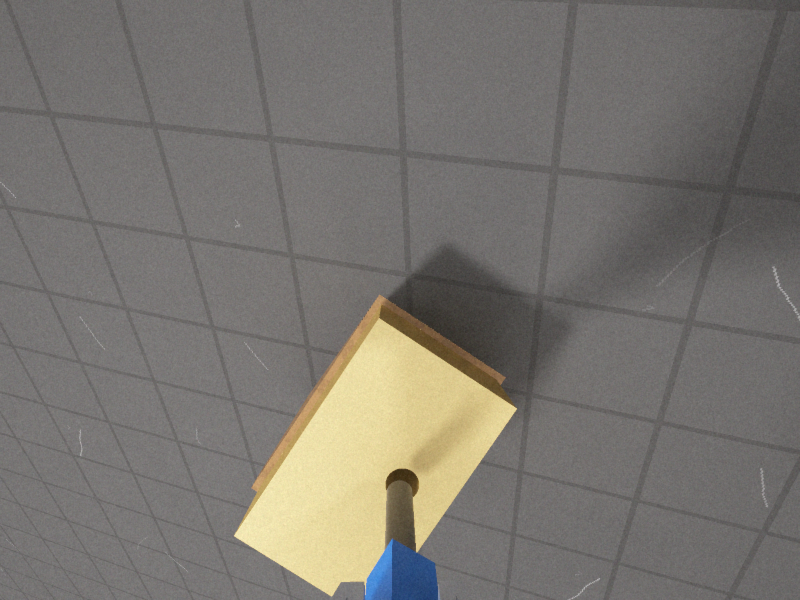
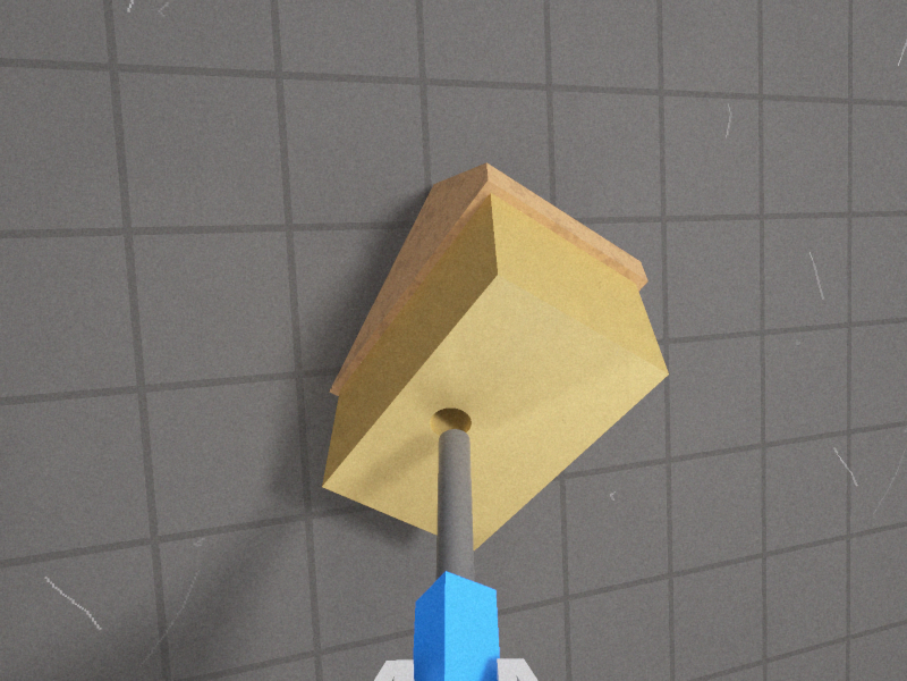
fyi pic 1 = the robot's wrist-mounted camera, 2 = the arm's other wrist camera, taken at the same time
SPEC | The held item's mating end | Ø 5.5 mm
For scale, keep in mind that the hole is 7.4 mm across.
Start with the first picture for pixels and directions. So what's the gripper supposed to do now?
It's lined up and straight, so push it straight in.
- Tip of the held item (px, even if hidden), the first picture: (399, 491)
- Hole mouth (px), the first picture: (402, 484)
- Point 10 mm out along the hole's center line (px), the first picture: (402, 503)
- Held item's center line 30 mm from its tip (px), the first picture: (400, 566)
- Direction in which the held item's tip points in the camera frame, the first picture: [-0.01, -0.12, 0.99]
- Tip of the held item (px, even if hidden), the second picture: (454, 438)
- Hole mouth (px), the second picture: (450, 423)
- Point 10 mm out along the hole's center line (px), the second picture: (450, 464)
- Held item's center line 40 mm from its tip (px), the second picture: (455, 654)
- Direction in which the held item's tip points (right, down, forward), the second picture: [0.00, -0.59, 0.81]
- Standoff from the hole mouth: 4 mm
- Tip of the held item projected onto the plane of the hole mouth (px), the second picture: (454, 423)
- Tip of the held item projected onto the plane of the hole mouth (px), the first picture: (399, 484)
